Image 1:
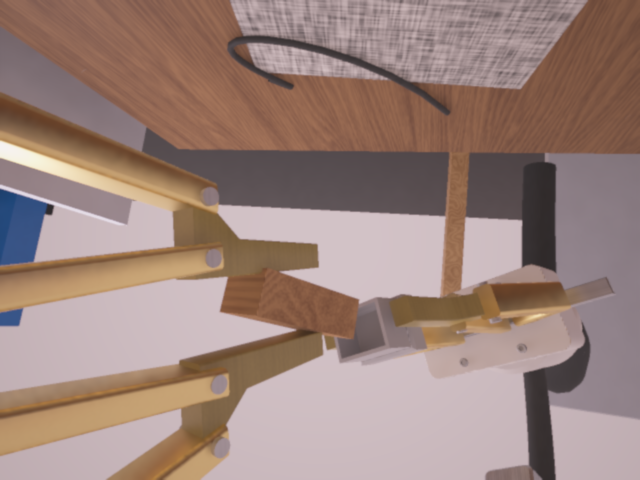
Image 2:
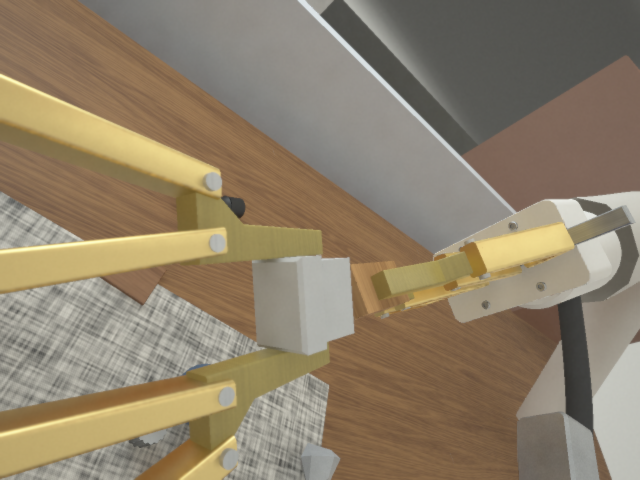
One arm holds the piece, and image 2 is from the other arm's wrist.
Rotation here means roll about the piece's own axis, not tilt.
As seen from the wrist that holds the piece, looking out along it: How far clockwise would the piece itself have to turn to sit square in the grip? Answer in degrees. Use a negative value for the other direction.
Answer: 1

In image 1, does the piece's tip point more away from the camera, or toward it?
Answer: Away
